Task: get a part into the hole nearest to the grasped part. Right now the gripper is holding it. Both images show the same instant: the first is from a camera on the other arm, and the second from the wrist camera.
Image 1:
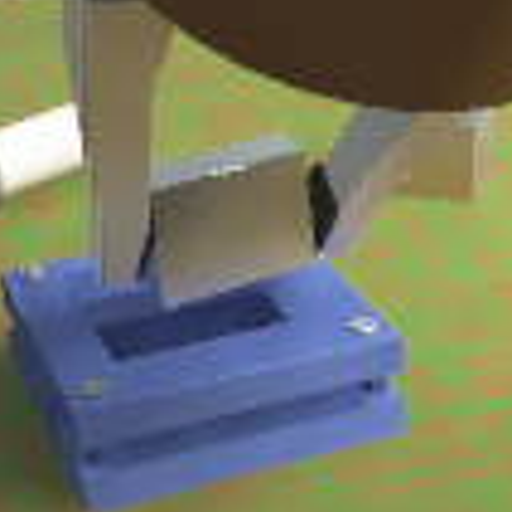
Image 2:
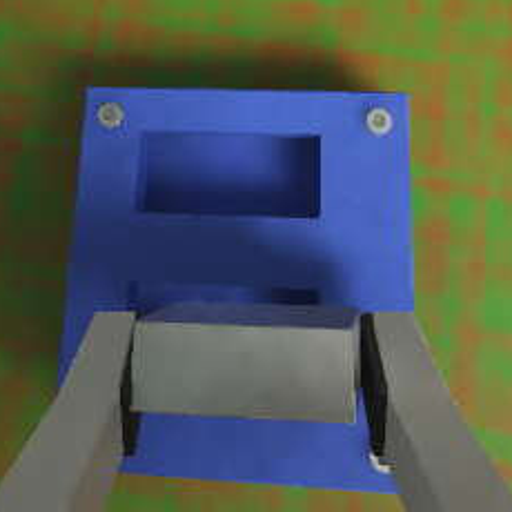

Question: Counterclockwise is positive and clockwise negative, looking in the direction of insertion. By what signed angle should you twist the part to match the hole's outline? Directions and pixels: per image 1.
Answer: -2°
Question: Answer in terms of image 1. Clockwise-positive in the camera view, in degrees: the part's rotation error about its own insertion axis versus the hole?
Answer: -2°
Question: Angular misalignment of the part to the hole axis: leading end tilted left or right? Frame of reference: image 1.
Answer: Right
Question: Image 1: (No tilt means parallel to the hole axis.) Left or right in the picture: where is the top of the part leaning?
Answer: Left
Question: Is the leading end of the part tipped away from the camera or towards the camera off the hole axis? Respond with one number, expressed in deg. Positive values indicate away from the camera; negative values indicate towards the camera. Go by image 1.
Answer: 1
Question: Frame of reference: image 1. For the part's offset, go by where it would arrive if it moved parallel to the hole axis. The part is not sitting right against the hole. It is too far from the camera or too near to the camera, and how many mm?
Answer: Too far from the camera, by 2.6 mm.
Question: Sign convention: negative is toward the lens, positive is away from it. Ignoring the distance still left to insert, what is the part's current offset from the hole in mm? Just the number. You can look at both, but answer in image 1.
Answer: 2.6
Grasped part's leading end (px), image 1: [231, 275]
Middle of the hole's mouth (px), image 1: [191, 324]
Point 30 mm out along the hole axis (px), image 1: [178, 171]
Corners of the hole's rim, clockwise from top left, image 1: [93, 328], [262, 289], [290, 321], [114, 362]
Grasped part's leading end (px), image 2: [266, 340]
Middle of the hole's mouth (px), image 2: [220, 331]
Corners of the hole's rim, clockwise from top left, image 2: [129, 281], [319, 290], [318, 385], [121, 373]
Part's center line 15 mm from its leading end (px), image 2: [249, 359]
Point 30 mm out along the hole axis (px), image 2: [189, 367]
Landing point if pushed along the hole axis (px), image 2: [270, 333]
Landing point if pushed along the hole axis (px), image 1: [233, 314]
